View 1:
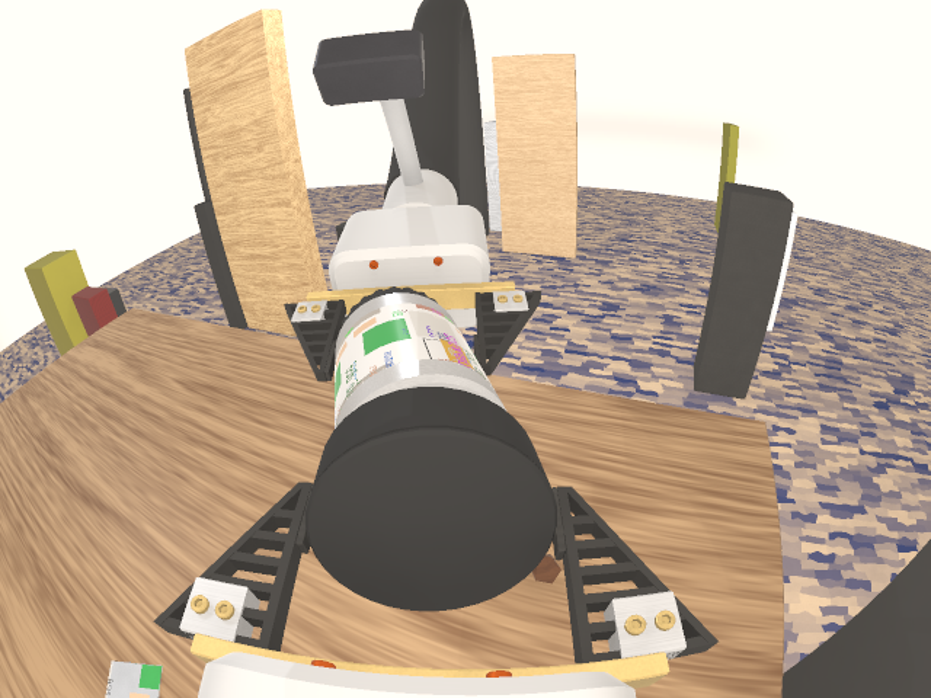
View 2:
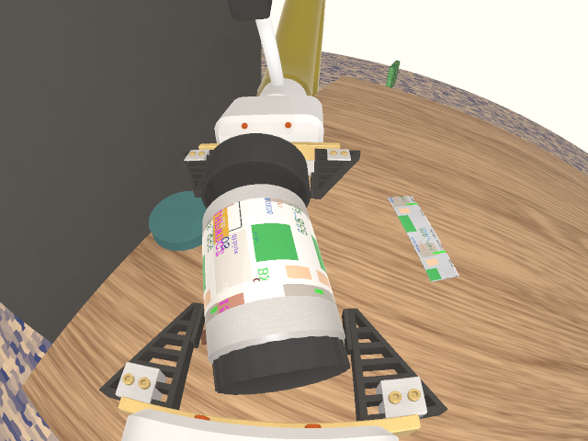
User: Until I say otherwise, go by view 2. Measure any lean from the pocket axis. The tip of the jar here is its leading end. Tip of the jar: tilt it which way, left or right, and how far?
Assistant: 7° to the right
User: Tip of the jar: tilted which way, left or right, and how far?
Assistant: 7° to the left
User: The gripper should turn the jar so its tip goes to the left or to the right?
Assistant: So the tip goes to the right.
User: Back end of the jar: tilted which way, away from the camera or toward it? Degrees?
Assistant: Toward the camera, 7°
